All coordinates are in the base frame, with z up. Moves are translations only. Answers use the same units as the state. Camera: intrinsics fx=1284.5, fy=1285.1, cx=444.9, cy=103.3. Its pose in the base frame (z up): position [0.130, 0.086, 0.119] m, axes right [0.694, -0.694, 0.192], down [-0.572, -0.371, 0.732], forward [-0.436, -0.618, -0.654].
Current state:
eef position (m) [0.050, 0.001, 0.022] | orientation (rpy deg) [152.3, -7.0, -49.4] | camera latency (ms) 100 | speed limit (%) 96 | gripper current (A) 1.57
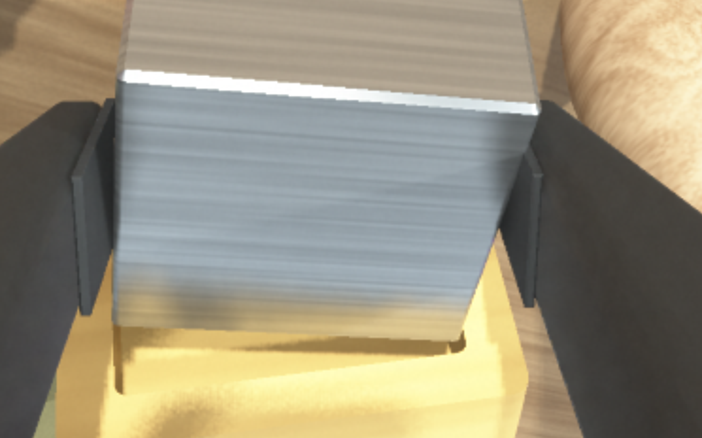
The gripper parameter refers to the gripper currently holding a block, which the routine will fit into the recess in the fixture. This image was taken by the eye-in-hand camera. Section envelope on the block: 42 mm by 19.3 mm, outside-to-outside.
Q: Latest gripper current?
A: 1.57 A

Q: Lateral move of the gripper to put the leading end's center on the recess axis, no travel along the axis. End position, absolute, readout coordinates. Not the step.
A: [0.050, 0.002, 0.024]
